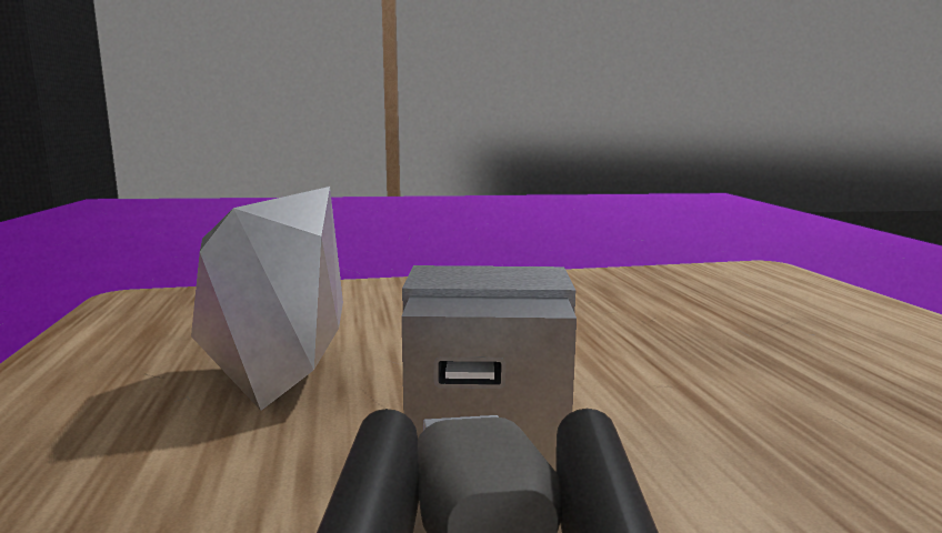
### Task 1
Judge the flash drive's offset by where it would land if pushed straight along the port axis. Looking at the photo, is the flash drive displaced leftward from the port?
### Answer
Yes
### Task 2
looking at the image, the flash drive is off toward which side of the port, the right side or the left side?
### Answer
the left side
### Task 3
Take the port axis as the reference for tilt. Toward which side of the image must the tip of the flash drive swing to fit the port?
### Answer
Right
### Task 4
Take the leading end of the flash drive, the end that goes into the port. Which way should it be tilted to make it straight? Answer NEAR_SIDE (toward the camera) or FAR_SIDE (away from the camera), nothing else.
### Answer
NEAR_SIDE
